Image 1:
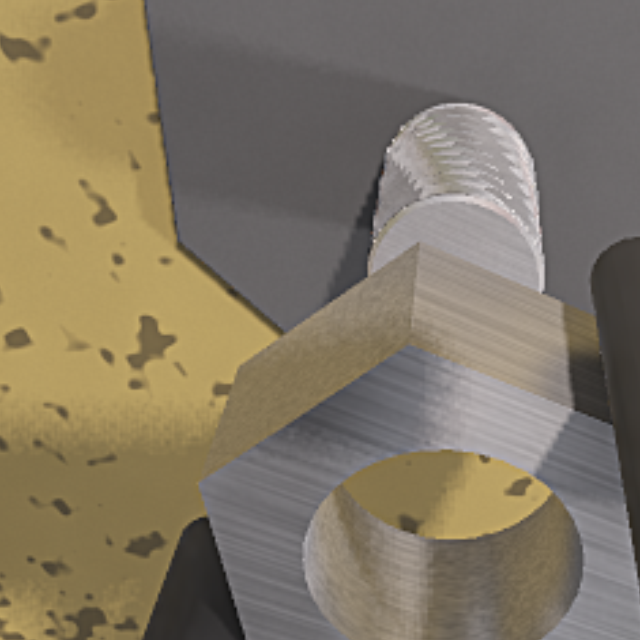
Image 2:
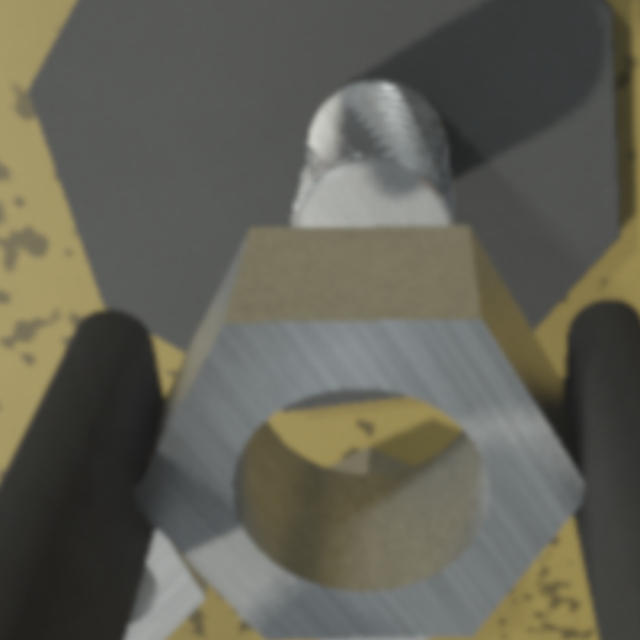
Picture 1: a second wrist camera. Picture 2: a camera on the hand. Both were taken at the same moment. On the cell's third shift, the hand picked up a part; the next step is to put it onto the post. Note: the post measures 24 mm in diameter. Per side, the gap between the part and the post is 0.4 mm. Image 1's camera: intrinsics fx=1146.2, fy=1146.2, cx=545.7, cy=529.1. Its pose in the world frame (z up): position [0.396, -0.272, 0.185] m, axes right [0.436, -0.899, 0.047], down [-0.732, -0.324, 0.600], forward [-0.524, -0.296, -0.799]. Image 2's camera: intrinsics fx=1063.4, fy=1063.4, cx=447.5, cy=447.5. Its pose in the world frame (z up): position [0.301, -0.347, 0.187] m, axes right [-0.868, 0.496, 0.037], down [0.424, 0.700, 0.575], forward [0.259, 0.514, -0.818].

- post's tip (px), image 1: (455, 282)
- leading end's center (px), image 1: (449, 443)
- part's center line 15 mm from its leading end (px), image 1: (446, 530)
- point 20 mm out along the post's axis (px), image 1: (453, 355)
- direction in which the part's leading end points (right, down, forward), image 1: [-0.05, -0.60, 0.80]
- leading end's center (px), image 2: (367, 385)
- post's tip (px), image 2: (374, 241)
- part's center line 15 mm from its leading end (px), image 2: (363, 464)
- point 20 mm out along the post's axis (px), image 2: (371, 306)
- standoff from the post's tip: 39.1 mm
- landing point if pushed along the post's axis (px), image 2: (374, 241)
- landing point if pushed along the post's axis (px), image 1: (455, 281)
